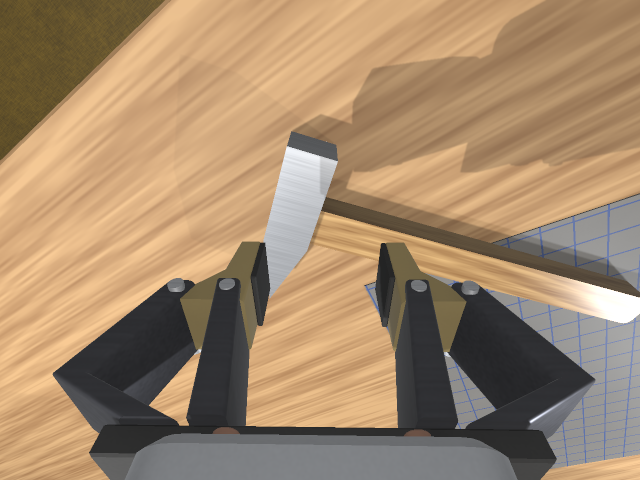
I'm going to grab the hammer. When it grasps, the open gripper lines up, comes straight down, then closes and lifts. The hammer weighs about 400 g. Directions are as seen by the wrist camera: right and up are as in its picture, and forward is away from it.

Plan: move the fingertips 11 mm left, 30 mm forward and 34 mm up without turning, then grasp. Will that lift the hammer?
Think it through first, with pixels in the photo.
Open fingertips: (254, 189) and (343, 190)
Their height above the table: 29 mm
Way in: clear.
Between the pads: nothing. They close 4 mm short of it.
Answer: No.

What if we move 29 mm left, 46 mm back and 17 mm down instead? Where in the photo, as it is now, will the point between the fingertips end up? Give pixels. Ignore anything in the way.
(203, 350)

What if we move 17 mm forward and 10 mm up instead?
(322, 241)

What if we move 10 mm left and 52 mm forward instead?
(303, 258)

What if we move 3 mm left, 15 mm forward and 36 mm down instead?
(316, 348)

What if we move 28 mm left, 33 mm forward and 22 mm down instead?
(263, 307)

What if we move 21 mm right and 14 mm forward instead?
(371, 263)

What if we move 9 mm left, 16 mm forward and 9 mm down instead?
(302, 284)

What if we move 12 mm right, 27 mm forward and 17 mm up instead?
(349, 224)
